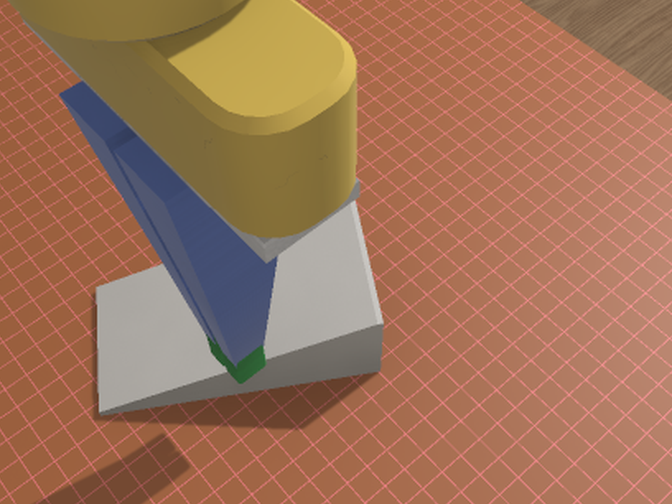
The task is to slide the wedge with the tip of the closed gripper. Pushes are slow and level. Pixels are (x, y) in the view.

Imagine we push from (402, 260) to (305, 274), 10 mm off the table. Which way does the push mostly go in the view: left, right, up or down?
left

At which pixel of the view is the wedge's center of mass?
(269, 307)

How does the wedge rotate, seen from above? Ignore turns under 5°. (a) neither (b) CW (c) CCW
c
